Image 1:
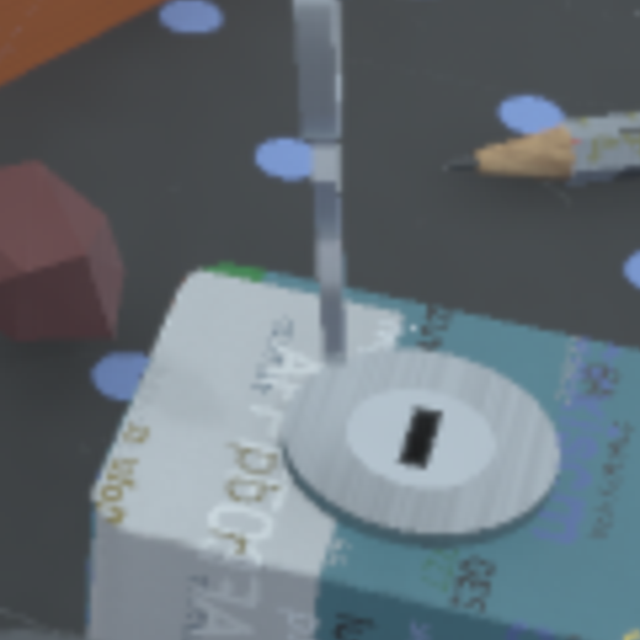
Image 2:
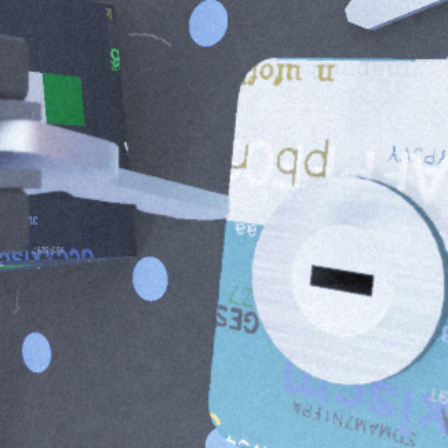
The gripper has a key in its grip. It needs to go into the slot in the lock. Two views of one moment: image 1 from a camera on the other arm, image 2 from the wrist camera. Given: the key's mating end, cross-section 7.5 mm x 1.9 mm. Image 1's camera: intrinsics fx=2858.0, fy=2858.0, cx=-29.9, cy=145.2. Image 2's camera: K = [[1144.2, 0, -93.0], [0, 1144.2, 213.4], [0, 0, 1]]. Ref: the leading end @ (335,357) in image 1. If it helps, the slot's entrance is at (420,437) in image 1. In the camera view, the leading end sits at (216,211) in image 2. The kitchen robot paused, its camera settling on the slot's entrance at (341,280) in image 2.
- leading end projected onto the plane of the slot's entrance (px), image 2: (285,211)
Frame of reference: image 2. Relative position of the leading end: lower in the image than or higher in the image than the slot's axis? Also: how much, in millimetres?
8.7 mm higher
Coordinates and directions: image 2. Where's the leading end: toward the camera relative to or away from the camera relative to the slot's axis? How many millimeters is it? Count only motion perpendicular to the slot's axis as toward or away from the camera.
7.2 mm away
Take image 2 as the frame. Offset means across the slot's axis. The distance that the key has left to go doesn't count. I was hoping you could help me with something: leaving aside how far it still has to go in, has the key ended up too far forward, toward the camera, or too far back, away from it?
back
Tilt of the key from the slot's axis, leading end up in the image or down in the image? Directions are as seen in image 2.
down
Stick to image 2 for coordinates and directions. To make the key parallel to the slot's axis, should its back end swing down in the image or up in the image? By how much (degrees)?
7.7° down
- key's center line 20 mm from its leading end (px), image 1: (325,165)
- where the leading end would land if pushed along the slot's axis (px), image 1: (320,479)
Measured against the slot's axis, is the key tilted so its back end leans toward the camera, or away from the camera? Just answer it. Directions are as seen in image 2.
toward
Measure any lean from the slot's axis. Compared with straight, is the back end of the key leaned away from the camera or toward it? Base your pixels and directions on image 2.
Toward the camera
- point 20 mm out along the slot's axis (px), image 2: (243,286)
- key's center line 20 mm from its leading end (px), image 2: (107,185)
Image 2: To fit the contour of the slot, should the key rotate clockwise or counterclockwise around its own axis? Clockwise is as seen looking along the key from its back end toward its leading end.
clockwise
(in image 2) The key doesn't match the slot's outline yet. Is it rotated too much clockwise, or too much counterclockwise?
It's rotated too much counterclockwise.
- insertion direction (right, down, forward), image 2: [0.78, 0.00, 0.63]
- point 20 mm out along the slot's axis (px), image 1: (446,265)
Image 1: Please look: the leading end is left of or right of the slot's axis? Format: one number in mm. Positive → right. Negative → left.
-8.3
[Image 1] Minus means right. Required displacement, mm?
-8.3 mm
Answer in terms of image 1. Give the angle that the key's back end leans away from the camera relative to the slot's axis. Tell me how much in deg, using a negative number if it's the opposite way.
1.2
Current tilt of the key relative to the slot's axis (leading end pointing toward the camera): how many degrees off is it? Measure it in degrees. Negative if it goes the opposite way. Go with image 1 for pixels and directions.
1.2
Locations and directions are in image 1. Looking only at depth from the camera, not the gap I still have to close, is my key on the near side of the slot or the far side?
It's on the near side.
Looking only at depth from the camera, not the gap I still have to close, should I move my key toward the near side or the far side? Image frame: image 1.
Toward the far side.
